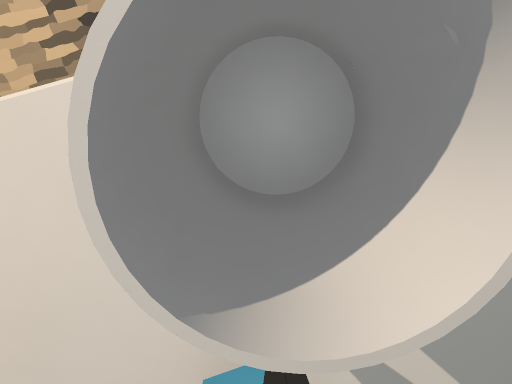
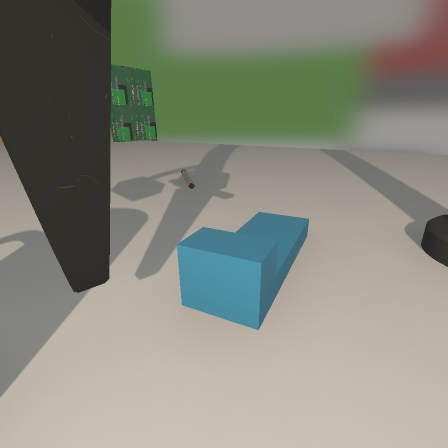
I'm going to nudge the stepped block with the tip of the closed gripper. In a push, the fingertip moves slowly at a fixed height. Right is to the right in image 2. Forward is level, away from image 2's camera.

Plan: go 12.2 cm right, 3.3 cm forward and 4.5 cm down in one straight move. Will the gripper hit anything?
Yes
